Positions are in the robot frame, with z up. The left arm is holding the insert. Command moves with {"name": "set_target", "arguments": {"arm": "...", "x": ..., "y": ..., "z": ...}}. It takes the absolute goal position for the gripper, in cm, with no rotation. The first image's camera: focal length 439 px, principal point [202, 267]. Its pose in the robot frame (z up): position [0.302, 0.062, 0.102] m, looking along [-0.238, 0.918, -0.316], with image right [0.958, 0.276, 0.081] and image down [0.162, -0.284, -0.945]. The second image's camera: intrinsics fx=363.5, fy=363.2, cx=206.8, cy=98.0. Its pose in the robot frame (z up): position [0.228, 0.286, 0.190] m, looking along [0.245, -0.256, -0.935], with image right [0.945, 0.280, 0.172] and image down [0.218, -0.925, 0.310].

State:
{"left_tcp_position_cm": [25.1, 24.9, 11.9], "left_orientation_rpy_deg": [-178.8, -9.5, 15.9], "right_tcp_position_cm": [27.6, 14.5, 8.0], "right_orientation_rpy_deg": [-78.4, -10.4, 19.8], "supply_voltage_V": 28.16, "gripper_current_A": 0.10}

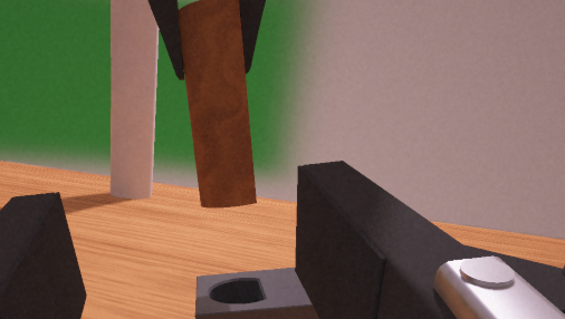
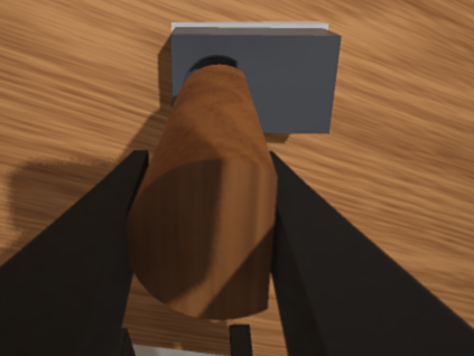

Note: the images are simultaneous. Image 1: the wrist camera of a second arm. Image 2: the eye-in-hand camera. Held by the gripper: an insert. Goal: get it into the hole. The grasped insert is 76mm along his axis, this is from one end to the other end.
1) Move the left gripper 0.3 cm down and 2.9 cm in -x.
{"name": "set_target", "arguments": {"arm": "left", "x": 22.2, "y": 24.9, "z": 11.6}}
